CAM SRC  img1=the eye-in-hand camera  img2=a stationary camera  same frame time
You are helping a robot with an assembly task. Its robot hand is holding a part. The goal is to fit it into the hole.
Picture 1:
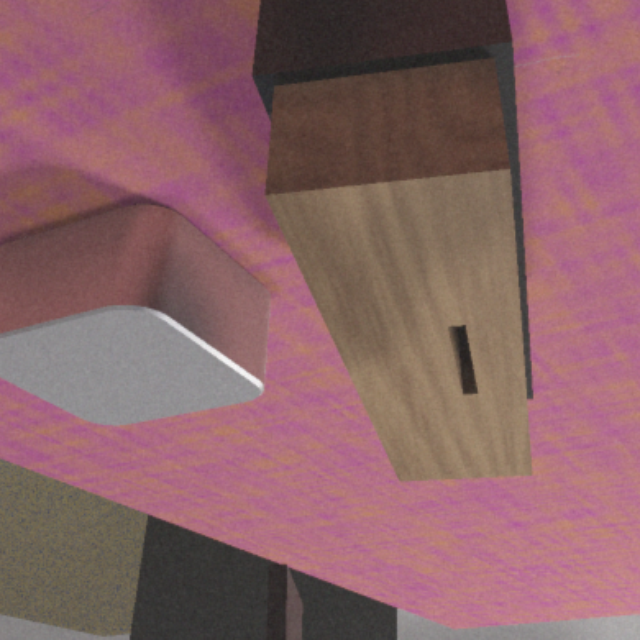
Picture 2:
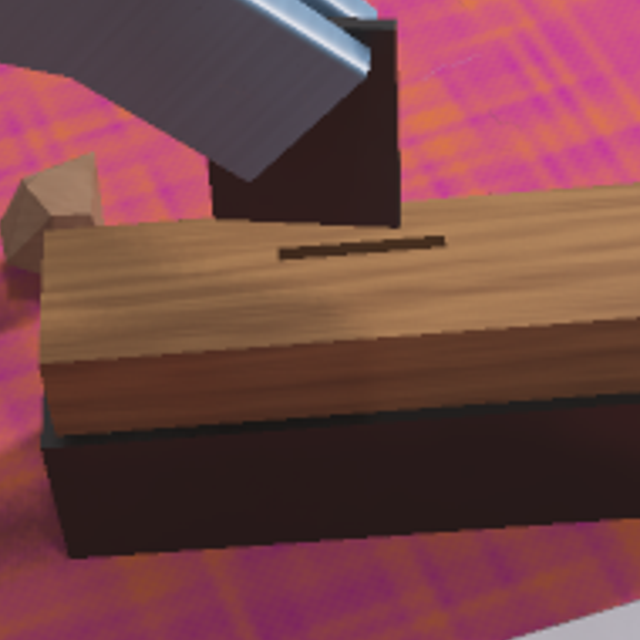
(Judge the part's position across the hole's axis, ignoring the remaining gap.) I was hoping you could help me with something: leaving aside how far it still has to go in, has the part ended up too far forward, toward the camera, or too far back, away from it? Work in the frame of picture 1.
forward
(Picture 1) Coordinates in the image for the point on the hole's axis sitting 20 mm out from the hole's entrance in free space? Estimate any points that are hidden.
(475,503)
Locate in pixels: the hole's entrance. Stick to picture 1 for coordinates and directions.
(464,362)
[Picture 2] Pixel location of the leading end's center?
(307,219)
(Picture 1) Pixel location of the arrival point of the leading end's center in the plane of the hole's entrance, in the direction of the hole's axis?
(298,354)
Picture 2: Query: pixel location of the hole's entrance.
(361,247)
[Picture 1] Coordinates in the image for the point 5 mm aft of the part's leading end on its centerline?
(286,630)
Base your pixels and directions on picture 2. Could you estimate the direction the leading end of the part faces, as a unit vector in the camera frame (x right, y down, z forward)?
[0.07, 0.65, 0.75]
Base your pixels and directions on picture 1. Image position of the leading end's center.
(287,584)
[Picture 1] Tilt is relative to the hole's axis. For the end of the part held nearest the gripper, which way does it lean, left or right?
right
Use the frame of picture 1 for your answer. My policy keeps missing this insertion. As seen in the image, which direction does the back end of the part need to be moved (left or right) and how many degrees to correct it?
Left, 1.9 degrees
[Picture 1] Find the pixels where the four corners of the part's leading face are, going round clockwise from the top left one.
(268,563), (287,563), (302,601), (286,602)
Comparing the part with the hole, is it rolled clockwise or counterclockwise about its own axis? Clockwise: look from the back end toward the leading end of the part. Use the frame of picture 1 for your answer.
Clockwise
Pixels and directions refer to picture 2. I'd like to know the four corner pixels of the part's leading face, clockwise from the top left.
(216,209), (401,218), (399,229), (213,220)
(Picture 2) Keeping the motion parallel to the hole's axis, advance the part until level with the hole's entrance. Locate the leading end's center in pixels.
(321,374)
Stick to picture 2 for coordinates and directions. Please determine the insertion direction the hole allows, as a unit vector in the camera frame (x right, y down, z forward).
[0.09, 0.63, 0.77]
